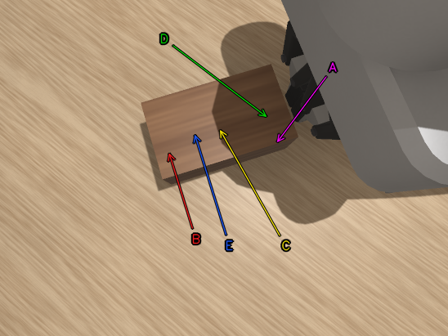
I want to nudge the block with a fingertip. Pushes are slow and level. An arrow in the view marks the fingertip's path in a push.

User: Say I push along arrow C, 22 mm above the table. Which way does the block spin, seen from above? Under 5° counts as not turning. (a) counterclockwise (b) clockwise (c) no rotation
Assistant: c
